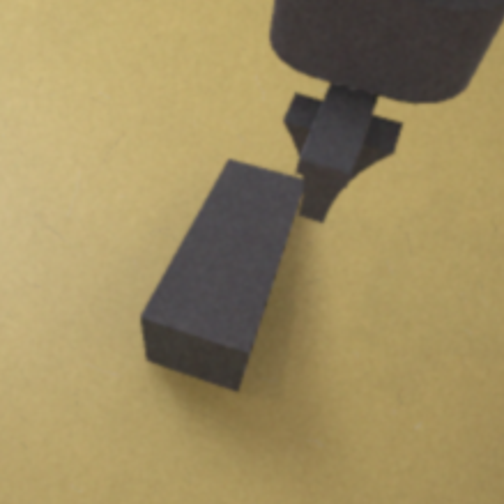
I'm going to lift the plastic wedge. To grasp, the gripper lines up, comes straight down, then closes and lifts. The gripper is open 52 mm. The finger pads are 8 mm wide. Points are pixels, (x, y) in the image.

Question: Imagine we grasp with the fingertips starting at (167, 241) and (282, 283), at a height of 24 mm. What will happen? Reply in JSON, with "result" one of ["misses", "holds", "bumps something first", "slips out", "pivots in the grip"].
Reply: {"result": "holds"}
